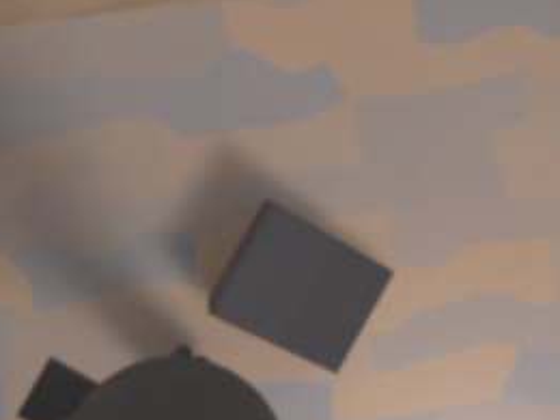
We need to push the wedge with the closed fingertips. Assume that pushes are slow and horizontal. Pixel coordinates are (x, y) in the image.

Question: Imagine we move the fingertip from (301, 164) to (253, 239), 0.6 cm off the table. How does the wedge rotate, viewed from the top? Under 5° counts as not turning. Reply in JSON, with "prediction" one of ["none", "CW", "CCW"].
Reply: {"prediction": "CCW"}
